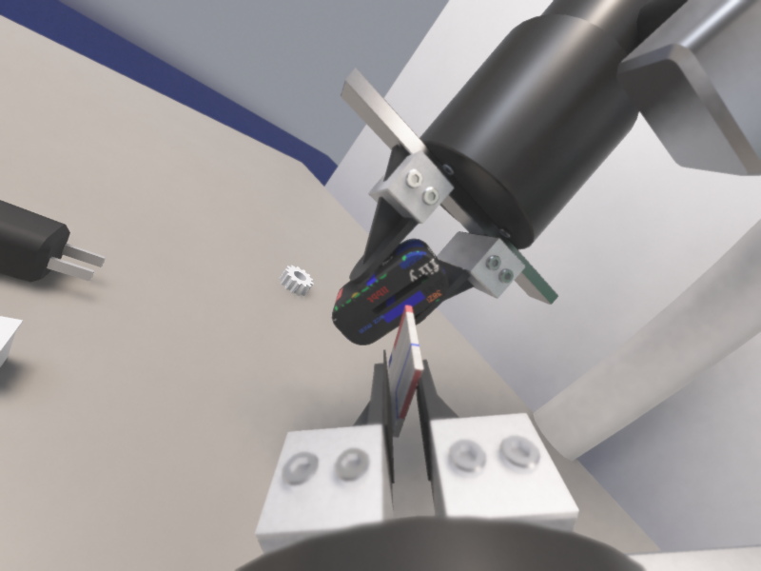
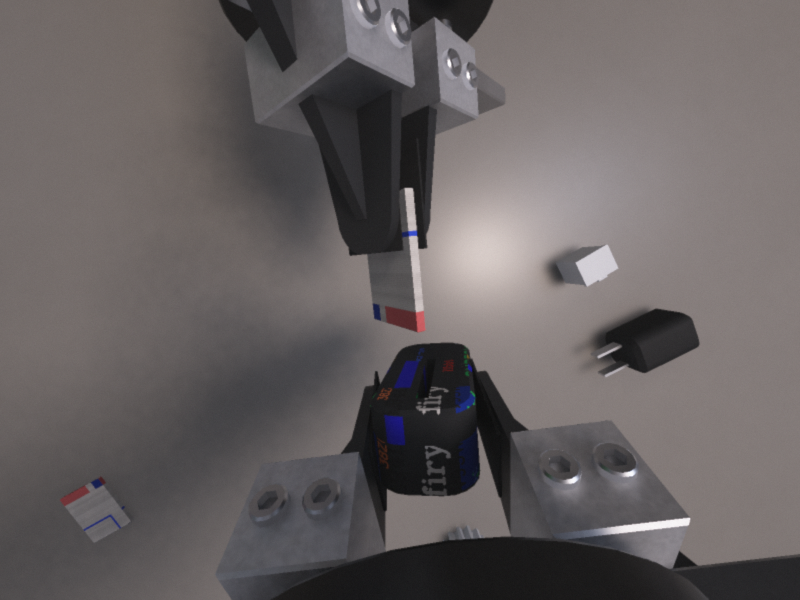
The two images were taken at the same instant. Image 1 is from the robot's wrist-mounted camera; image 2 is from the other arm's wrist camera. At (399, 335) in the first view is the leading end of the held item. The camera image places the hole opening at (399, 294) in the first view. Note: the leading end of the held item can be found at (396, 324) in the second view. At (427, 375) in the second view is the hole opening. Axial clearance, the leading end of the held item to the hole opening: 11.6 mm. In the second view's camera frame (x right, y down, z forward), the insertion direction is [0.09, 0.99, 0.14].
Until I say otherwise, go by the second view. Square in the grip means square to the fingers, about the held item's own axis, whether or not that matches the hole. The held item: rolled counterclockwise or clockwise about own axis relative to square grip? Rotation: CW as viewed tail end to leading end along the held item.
Clockwise

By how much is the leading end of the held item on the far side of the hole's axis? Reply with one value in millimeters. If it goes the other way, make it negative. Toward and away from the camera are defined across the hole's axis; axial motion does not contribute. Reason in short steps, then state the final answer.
The second view: leading end at (396, 324), hole at (427, 375)
The first view: leading end at (399, 335), hole at (399, 294)
Let g be the gap along the axis, d the offset away from the second view's camera, and s the offset to the right in the second view
s ≈ -6.5 mm
In the second view it looks 13.5 mm out along the axis: 0.93 g + 0.37 d + 0.02 s = 13.5
In the first view it looks -1.8 mm across the axis (right is positive): -0.77 d - 0.64 s = -1.8
Solving: g = 11.6 mm, d = 7.7 mm
Final answer: 7.7

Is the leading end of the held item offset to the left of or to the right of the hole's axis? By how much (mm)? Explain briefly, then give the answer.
Leading end at (396, 324), hole at (427, 375)
Gap along the axis ≈ 11.6 mm
Pushed straight in, it lands at (401, 366)
Its miss has a component of 25.4 px left
Scale that way ≈ 3.93 px/mm
Offset = 25.4 / 3.93 = 6.5 mm
Final answer: Left, 6.5 mm

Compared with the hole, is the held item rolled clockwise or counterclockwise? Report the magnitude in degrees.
Counterclockwise, 39°
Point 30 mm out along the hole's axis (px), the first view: (405, 341)
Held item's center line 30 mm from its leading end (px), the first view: (405, 399)
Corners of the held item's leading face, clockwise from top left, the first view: (405, 304), (411, 306), (394, 362), (388, 361)
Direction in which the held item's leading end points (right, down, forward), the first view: [-0.02, -0.41, 0.91]
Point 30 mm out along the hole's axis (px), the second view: (416, 251)
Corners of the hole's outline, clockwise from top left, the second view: (426, 358), (436, 358), (428, 398), (415, 398)
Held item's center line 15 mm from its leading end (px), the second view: (391, 267)
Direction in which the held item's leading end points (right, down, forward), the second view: [0.09, 0.99, 0.14]
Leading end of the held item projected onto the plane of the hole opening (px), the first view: (397, 318)
